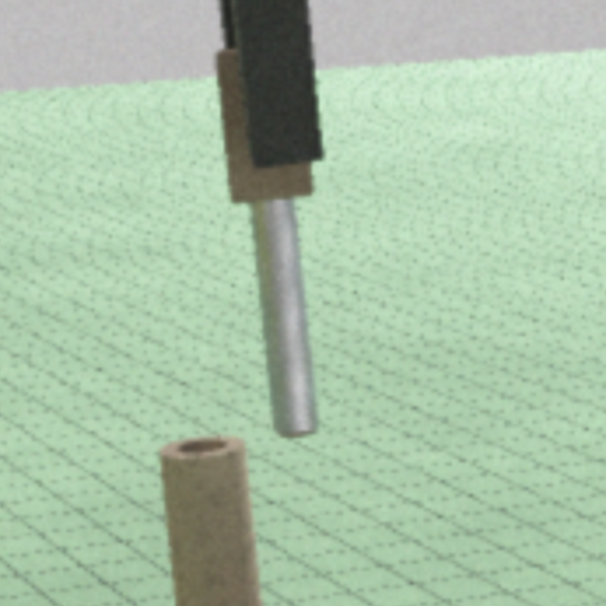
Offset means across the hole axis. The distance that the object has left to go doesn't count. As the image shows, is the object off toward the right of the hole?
Yes
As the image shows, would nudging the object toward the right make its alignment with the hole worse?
Yes
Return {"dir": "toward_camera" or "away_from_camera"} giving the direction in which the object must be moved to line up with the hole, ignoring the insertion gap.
{"dir": "away_from_camera"}
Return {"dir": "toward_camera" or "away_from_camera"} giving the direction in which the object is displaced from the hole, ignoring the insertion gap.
{"dir": "toward_camera"}
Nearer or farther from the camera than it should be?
nearer
